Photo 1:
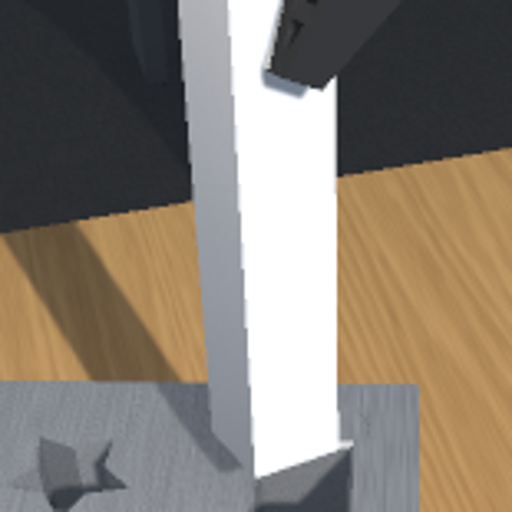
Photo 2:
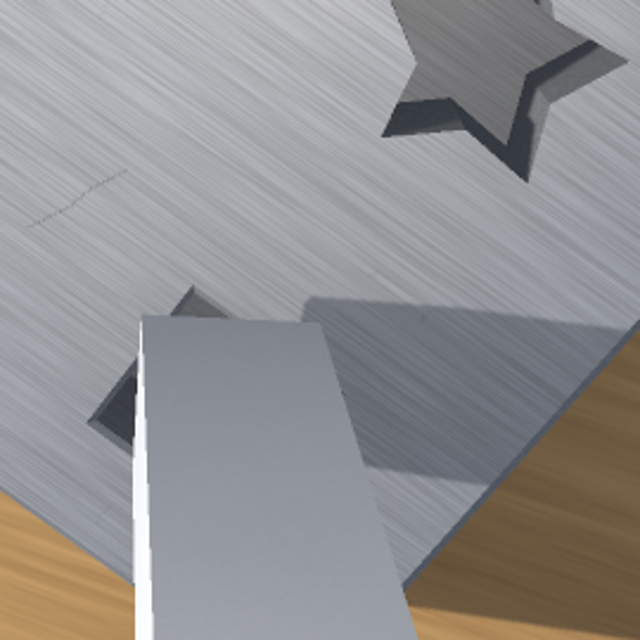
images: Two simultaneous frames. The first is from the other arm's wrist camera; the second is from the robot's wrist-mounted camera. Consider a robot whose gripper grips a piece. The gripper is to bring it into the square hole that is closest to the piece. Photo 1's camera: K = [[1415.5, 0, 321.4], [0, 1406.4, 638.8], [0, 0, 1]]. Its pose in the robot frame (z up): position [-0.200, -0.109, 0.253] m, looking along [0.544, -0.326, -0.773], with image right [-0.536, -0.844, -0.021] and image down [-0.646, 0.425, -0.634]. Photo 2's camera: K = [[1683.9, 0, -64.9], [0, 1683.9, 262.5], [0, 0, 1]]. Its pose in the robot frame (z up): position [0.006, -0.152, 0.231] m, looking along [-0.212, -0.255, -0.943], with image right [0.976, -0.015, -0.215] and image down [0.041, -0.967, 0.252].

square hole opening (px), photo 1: [302, 475]
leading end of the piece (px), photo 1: [274, 444]
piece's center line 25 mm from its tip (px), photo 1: [270, 342]
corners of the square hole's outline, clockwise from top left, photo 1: [258, 443], [350, 444], [347, 509], [252, 508]
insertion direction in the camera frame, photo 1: [0.02, 0.63, 0.77]
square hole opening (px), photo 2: [213, 409]
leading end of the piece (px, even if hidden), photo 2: [223, 396]
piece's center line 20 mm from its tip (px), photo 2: [235, 474]
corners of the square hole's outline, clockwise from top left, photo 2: [194, 294], [335, 395], [231, 520], [95, 422]
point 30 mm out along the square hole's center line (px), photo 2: [196, 504]
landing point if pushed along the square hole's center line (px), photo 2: [228, 366]
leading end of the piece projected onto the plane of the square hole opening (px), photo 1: [277, 481]
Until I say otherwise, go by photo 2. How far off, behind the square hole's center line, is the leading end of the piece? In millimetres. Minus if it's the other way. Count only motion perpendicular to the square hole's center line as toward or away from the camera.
-6
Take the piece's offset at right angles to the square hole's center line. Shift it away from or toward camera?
Away
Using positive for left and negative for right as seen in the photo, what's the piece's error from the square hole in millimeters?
-1 mm
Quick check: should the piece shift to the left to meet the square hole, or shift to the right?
It should shift to the left.
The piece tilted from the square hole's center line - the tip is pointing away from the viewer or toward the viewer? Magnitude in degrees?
3.7 deg toward
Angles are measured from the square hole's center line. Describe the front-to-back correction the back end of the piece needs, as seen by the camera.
Leaning toward the camera
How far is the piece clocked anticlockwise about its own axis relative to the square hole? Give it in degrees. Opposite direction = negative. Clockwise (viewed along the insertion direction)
32.4
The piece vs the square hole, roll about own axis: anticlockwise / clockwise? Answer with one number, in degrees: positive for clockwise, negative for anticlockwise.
-32.4
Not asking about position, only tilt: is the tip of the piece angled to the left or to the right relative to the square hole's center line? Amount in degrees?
7.0 deg left
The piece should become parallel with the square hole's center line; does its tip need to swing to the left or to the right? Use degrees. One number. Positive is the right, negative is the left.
7.0
